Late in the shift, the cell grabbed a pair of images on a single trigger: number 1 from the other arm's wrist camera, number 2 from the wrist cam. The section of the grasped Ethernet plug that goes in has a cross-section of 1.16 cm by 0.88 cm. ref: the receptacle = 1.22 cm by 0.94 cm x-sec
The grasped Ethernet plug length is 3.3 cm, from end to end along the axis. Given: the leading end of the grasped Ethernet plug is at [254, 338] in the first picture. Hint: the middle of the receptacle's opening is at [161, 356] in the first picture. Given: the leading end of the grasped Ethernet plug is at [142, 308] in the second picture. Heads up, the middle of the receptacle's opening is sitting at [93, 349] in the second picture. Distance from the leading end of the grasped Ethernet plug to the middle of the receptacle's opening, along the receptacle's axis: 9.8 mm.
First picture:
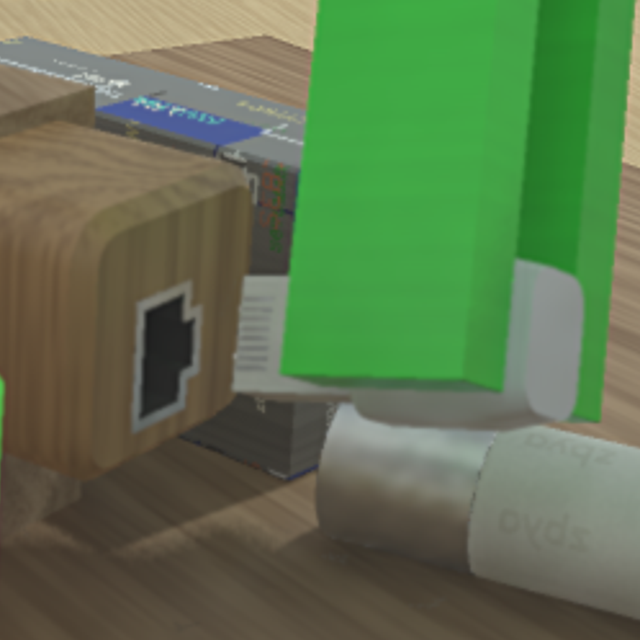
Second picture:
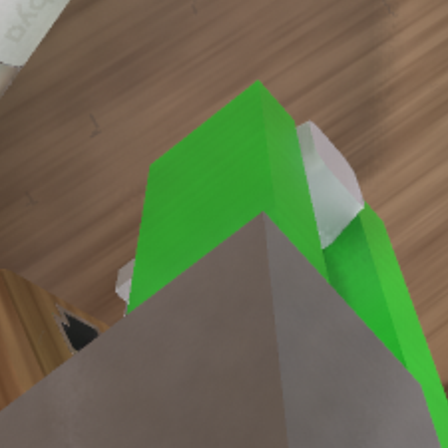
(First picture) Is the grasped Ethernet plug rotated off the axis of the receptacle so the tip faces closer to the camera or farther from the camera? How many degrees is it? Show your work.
If it were straight, the grasped Ethernet plug would be seen about 60° from end-on
It's seen about 55° from end-on
Its back end leans 60 - 55 = 5° closer to the camera, so its tip points farther from the camera
=> farther, 5 deg
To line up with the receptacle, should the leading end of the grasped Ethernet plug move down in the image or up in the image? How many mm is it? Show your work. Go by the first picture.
Tip at [254, 338], receptacle at [161, 356]
Gap along the axis ≈ 9.8 mm
Pushed straight in, it lands at [176, 315]
Its miss has a component of 43.5 px up in the image
Scale that way ≈ 9.62 px/mm
Offset = 43.5 / 9.62 = 4.5 mm
=> down, 4.5 mm
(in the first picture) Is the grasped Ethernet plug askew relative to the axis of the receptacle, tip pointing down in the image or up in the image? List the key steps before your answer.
Tip at [254, 338]
30 mm back along its center line: [521, 343]
If it were straight, that would be at [521, 418]
The difference has a component of 71.0 px up in the image
At about 10.73 px/mm, that's 71.0 / 10.73 = 6.6 mm
Its back end leans asin(6.6 / 30) = 13° that way, so its tip points down in the image
=> down
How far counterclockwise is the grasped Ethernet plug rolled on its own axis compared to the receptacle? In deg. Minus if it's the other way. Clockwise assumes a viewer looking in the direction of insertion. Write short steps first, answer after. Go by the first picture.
Across its tip, its midline runs from [248, 395] to [260, 282]
Matched to the receptacle, that would run from [263, 393] to [246, 283]
So it's rolled about 25° clockwise
=> -25
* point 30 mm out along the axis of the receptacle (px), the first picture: [414, 435]
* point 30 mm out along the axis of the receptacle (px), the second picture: [238, 189]
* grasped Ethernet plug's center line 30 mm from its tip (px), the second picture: [315, 177]
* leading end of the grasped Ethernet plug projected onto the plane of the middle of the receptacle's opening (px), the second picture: [92, 363]
